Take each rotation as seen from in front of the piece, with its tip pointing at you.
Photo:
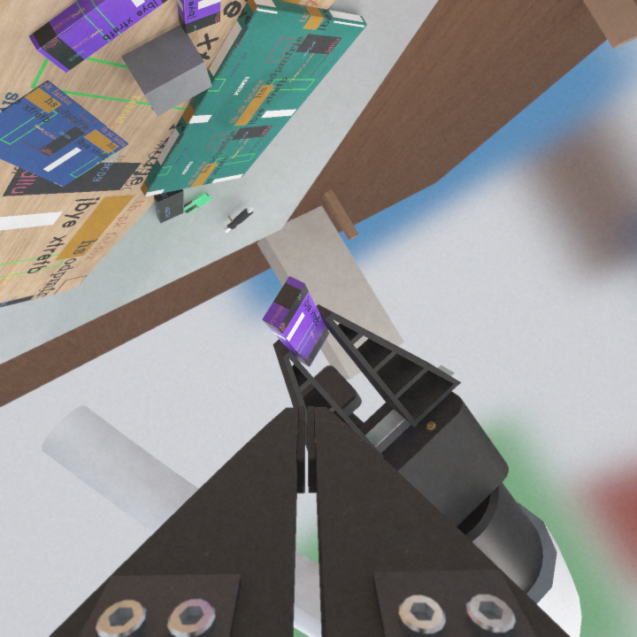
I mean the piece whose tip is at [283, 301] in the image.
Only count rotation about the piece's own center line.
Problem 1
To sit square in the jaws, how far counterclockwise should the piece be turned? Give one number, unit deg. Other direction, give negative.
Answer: -18

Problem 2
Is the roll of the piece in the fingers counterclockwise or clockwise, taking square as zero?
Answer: counterclockwise
